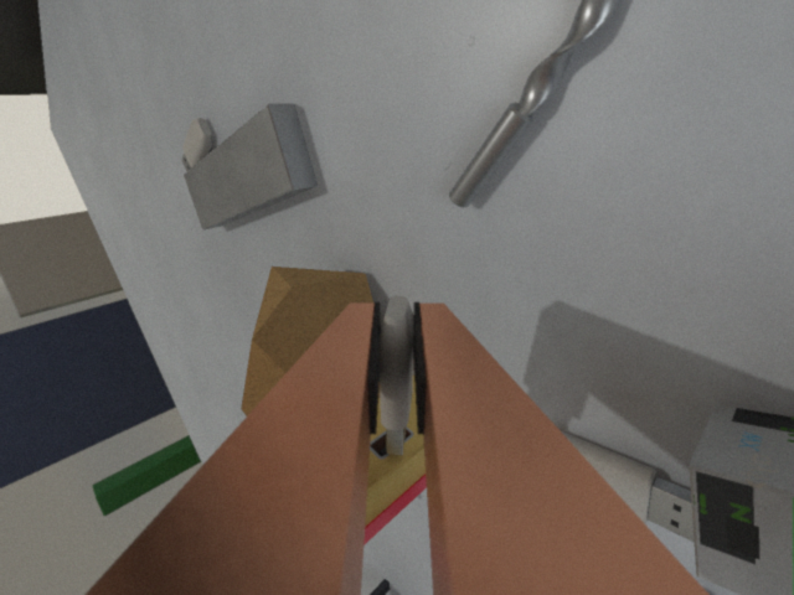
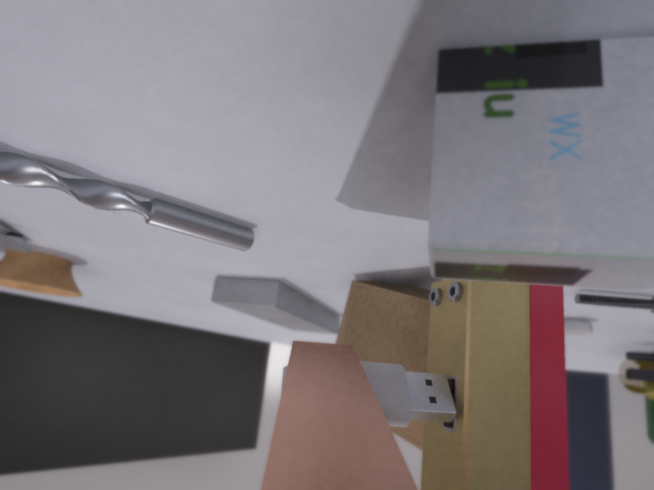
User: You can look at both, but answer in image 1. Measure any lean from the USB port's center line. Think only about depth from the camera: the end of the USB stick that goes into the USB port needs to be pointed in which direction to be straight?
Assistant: Away from the camera
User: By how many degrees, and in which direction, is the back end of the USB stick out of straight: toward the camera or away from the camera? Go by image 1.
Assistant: 3°, away from the camera
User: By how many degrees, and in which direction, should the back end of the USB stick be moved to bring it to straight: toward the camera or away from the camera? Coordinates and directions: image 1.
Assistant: 3°, toward the camera
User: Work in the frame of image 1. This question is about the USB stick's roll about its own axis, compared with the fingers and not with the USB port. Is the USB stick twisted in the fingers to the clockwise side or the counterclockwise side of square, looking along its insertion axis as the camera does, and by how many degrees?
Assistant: the clockwise side, 7 degrees
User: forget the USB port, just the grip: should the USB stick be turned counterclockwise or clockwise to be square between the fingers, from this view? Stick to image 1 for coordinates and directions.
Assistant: counterclockwise
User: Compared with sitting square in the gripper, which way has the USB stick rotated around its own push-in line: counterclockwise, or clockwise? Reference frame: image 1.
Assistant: It has rotated clockwise, by 7 degrees.
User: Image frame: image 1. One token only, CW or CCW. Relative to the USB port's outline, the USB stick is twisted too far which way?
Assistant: CCW
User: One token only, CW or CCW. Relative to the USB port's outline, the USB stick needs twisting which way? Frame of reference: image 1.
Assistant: CW
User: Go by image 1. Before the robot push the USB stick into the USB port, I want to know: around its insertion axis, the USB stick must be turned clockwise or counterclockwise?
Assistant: Clockwise
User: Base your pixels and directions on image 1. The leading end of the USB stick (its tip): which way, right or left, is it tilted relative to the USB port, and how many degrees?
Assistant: Right, 9°
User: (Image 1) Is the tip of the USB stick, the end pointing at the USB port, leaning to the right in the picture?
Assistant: Yes
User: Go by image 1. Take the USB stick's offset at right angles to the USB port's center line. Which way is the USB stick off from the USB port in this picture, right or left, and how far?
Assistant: Right, 1.6 mm
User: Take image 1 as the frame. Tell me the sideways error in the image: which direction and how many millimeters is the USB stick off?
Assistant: Right, 1.6 mm
